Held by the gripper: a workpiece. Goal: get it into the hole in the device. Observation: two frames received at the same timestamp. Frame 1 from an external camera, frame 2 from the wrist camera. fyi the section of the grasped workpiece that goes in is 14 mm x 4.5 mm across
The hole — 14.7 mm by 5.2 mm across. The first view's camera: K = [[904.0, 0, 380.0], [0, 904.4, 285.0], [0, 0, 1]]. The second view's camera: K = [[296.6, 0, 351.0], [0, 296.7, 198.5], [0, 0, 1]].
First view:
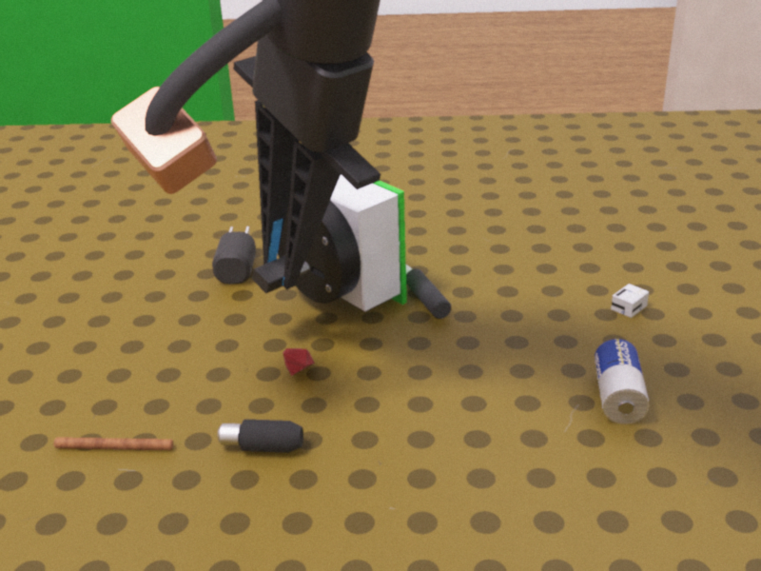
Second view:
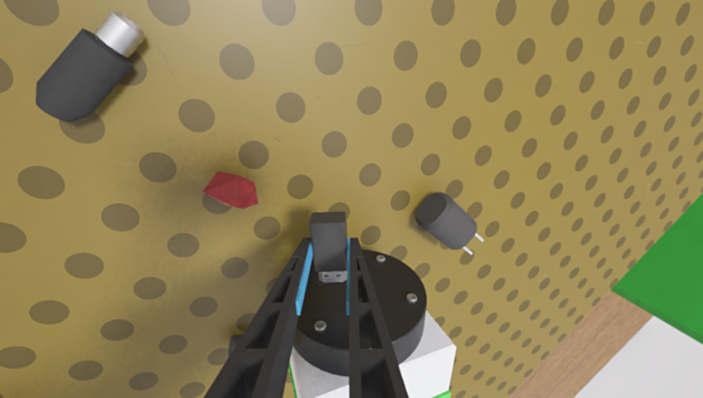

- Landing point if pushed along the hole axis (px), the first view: (316, 256)
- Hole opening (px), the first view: (317, 272)
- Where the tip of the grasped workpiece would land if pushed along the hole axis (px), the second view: (334, 297)
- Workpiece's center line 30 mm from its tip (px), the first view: (267, 278)
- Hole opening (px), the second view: (328, 281)
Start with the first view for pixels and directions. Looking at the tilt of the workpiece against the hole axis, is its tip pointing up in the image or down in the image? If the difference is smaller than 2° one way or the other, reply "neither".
neither
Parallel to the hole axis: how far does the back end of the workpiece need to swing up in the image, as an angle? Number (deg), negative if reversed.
-0.1
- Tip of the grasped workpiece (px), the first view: (303, 262)
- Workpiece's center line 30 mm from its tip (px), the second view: (328, 228)
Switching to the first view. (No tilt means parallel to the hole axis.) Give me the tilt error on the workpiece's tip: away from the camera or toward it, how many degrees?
Away from the camera, 2.7°
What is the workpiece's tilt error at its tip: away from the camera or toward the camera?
The tip is off by 2.7° away from the camera.
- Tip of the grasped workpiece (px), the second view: (333, 279)
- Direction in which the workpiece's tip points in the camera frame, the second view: [0.04, 0.89, 0.45]
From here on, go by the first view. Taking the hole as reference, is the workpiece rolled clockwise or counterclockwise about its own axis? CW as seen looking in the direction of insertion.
Clockwise
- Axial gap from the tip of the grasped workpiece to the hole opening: 11 mm
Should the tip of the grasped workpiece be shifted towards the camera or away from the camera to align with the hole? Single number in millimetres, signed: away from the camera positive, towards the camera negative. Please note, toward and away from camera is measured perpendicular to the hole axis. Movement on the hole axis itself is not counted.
8
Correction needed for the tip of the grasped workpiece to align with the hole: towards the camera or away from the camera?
Away
